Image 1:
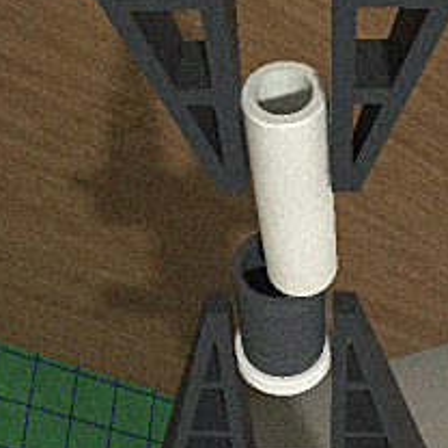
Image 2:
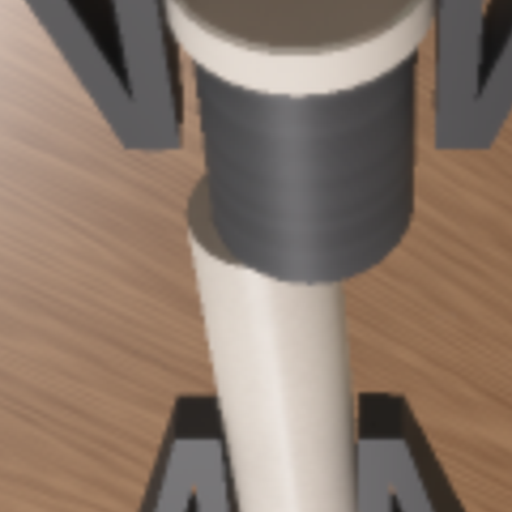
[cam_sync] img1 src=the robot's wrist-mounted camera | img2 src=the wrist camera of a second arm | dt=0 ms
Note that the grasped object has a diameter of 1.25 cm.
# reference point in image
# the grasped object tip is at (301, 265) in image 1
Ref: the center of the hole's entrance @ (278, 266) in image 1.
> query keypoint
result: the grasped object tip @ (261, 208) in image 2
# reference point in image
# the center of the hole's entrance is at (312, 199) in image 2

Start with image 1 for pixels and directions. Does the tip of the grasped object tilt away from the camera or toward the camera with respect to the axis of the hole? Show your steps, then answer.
If it were straight, the grasped object would be seen about 35° from end-on
It's seen about 31° from end-on
Its tail end leans 35 - 31 = 4° toward the camera, so its tip points away from the camera
Answer: Away
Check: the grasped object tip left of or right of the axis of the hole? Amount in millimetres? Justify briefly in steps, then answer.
Tip at (301, 265), hole at (278, 266)
Gap along the axis ≈ 0.6 mm
Pushed straight in, it lands at (301, 267)
Its miss has a component of 23.3 px right
Scale that way ≈ 5.57 px/mm
Offset = 23.3 / 5.57 = 4.2 mm
Answer: Right, 4.2 mm
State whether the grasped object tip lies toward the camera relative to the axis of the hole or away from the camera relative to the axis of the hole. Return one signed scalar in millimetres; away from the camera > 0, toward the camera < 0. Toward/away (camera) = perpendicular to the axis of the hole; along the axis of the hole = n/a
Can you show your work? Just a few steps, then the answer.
Image 1: tip at (301, 265), hole at (278, 266)
Image 2: tip at (261, 208), hole at (312, 199)
Let g be the gap along the axis, d the offset away from image 1's camera, and s the offset to the right in image 1
s ≈ 4.2 mm
In image 1 it looks -0.3 mm out along the axis: 0.57 g + 0.82 d - 0.02 s = -0.3
In image 2 it looks 0.5 mm out along the axis: 0.58 g - 0.81 d - 0.1 s = 0.5
Solving: g = 0.6 mm, d = -0.7 mm
Answer: -0.7
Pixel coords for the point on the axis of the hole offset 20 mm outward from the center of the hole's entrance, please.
(274, 196)
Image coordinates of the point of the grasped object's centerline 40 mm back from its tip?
(287, 126)
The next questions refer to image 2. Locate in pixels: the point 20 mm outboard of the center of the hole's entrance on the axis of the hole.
(318, 327)
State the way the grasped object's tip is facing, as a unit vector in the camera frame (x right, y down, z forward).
[-0.03, -0.51, -0.86]
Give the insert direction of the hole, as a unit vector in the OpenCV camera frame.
[0.00, -0.45, -0.89]
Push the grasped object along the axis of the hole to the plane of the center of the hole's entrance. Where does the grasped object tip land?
(261, 203)
